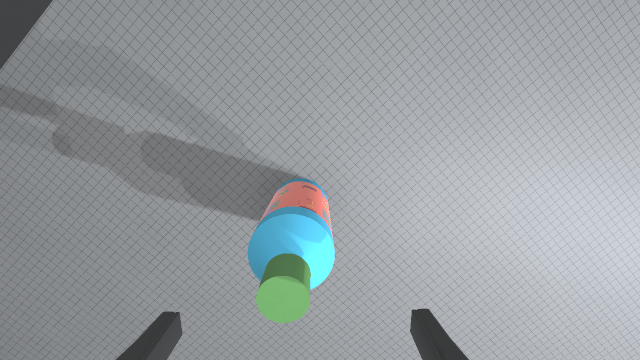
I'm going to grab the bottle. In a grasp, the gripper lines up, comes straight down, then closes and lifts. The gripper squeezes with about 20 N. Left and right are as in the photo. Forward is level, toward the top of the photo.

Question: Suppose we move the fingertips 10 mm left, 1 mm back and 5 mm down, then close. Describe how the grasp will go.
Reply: The fingers miss it, and close on air.

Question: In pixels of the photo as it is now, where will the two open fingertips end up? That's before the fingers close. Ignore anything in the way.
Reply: (166, 316) and (386, 314)
